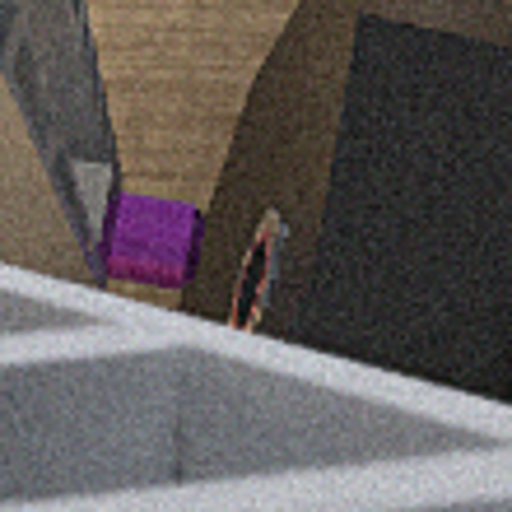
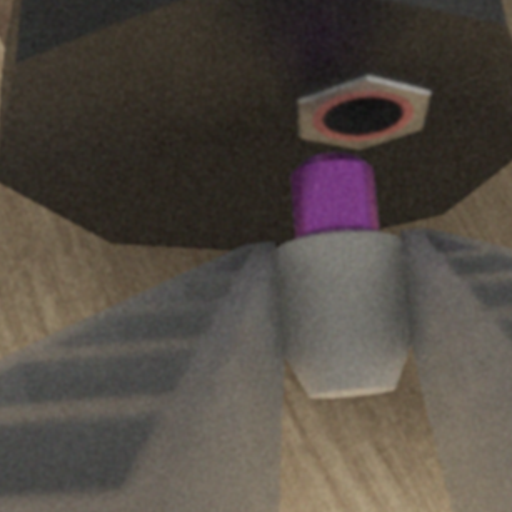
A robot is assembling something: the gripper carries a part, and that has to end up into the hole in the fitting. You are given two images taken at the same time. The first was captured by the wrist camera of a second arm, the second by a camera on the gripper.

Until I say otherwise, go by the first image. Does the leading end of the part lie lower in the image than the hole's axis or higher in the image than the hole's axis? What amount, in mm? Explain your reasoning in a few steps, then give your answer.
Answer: Tip at (199, 249), hole at (250, 284)
Gap along the axis ≈ 7.2 mm
Pushed straight in, it lands at (250, 262)
Its miss has a component of 20.8 px up in the image
Scale that way ≈ 7.03 px/mm
Offset = 20.8 / 7.03 = 3.0 mm
Answer: higher, 3.0 mm
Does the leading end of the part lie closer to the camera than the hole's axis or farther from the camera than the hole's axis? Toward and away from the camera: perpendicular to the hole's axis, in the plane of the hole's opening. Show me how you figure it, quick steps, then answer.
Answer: The first image: tip at (199, 249), hole at (250, 284)
The second image: tip at (331, 162), hole at (363, 116)
Let g be the gap along the axis, d the offset away from the first image's camera, and s the offset downward in the first image
s ≈ -3.0 mm
In the first image it looks 8.0 mm out along the axis: 0.98 g + 0.18 d = 8.0
In the second image it looks -5.9 mm across the axis (right is positive): -0.82 d + 0.57 s = -5.9
Solving: g = 7.2 mm, d = 5.1 mm
Answer: farther
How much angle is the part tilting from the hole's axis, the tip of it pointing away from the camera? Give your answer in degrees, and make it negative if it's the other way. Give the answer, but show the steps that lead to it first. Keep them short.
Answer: If it were straight, the part would be seen about 82° from end-on
It's seen about 87° from end-on
Its back end leans 87 - 82 = 5° farther from the camera, so its tip points closer to the camera
Answer: -5
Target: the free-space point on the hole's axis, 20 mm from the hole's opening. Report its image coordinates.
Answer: (108, 246)
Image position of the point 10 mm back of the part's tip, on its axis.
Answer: (128, 237)
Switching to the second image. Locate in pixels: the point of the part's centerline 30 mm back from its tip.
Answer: (348, 351)
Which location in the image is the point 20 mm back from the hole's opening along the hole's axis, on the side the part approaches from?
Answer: (377, 231)
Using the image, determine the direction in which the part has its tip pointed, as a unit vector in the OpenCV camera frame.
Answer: [-0.11, -0.98, 0.18]
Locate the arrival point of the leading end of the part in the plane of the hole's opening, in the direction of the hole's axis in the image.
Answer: (327, 122)
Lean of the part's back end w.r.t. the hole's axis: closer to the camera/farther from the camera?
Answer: farther
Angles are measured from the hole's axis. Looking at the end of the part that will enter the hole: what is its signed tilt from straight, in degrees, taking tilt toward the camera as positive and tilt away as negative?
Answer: 7°
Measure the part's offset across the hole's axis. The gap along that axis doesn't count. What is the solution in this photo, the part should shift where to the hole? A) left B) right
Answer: B
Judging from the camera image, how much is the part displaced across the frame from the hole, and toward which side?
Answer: 5.9 mm toward the left
